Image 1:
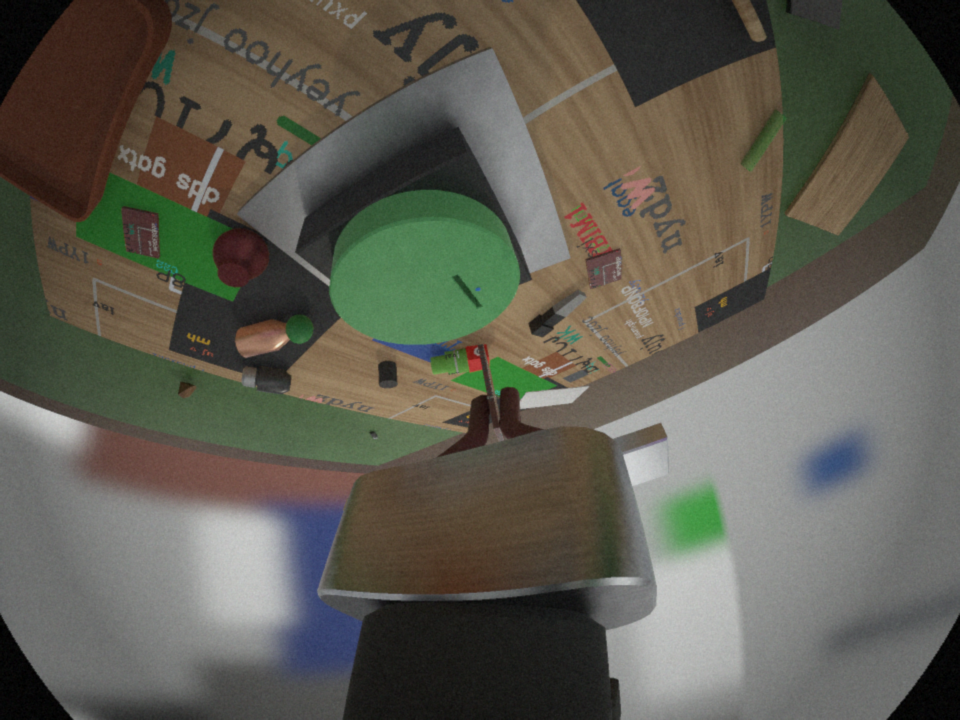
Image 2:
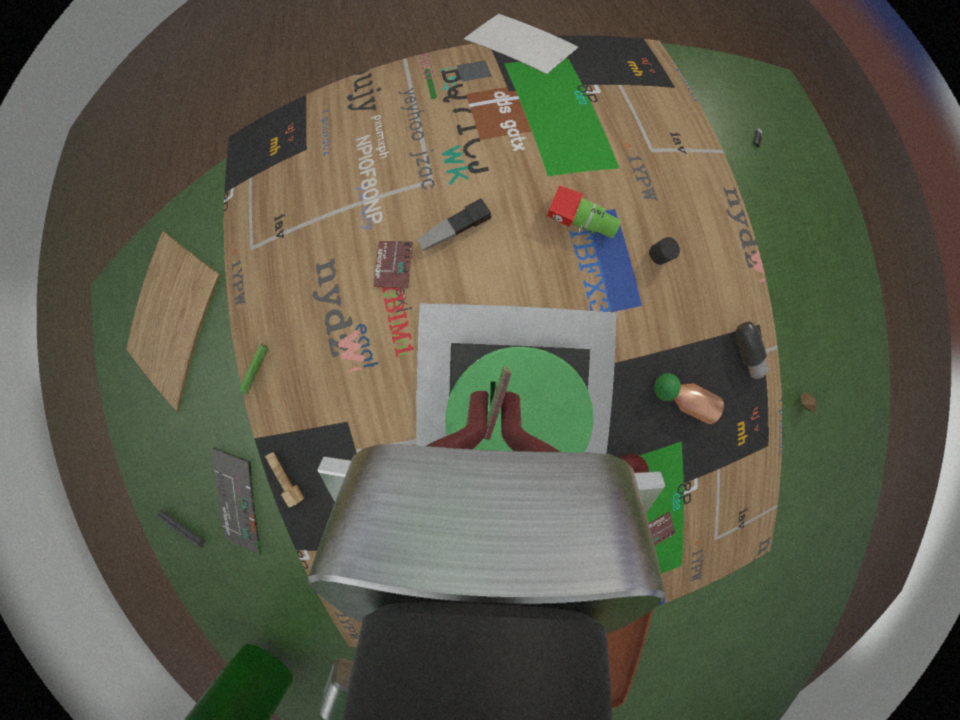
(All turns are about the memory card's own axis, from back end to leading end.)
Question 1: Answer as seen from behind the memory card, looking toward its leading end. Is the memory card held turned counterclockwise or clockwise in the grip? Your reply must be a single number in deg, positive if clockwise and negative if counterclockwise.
14.8
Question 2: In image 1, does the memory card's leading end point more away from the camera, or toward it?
away
